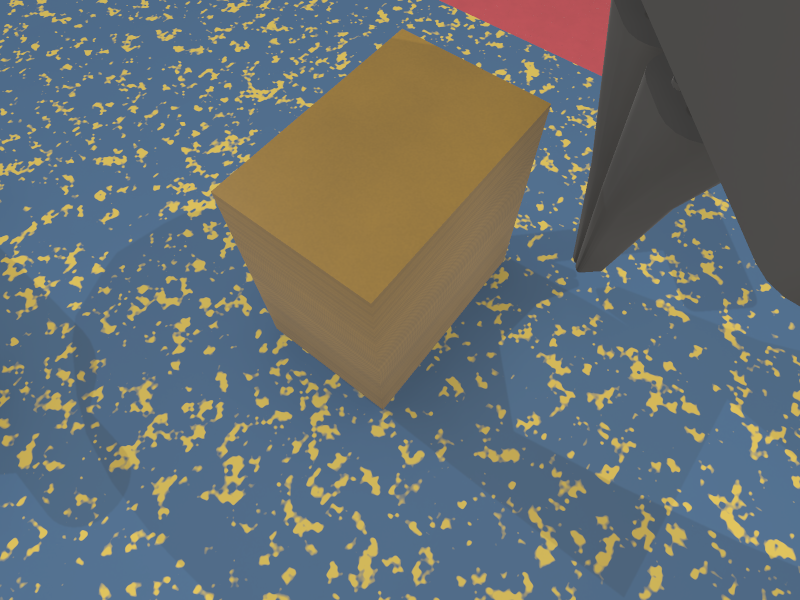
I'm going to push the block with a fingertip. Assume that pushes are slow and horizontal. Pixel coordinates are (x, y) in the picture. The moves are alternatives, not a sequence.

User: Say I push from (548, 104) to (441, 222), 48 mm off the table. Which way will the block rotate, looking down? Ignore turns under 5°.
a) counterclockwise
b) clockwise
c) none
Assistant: b

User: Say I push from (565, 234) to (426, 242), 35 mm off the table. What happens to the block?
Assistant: It slides, and turns counterclockwise by about 30° (seen from above).

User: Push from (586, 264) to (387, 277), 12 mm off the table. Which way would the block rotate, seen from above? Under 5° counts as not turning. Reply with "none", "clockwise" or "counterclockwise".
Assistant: counterclockwise

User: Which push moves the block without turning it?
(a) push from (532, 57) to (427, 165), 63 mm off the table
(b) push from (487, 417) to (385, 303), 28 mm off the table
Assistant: (a)
